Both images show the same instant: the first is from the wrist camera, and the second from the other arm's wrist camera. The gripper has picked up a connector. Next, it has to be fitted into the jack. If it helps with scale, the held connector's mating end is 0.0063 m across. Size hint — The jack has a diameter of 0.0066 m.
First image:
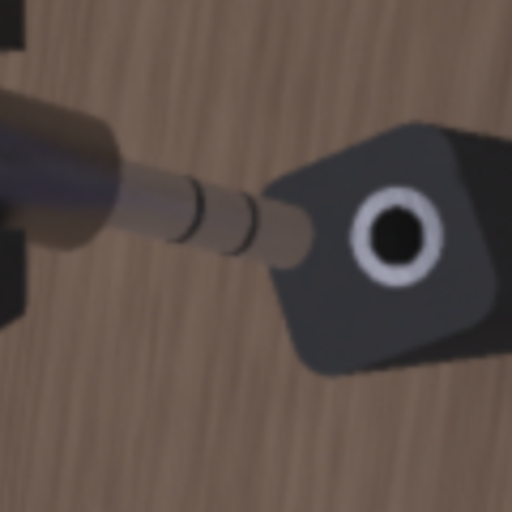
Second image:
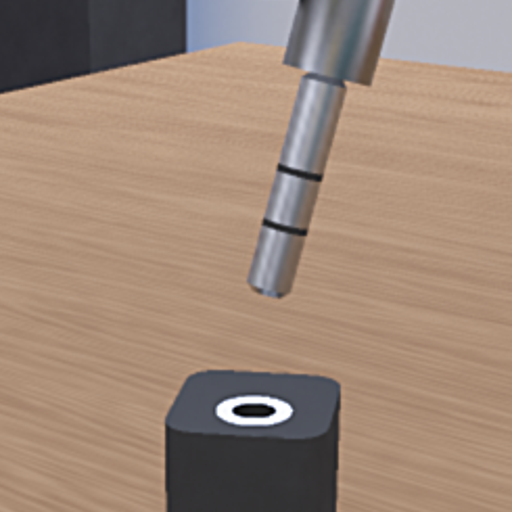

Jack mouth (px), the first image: (396, 236)
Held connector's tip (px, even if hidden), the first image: (294, 239)
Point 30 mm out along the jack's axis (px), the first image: (267, 230)
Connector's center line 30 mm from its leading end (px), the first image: (73, 182)
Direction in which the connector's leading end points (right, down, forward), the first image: [0.51, 0.20, 0.84]
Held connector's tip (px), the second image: (266, 293)
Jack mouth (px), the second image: (253, 411)
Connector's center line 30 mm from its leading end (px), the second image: (326, 75)
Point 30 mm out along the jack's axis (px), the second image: (256, 199)
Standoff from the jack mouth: 15.8 mm
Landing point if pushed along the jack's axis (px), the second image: (265, 400)
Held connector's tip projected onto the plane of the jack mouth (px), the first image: (360, 241)
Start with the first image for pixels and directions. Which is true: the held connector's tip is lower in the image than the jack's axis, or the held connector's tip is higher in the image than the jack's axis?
Lower
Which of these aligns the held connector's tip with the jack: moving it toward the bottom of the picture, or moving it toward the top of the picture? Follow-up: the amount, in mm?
Up, 0.7 mm
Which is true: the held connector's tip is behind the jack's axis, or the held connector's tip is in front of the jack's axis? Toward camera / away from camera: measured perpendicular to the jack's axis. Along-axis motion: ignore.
Behind
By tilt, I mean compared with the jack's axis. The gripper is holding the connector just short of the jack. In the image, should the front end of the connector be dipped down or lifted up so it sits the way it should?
up
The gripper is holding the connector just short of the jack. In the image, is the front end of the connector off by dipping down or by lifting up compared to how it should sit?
down
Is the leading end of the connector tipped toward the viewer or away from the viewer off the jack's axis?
Toward
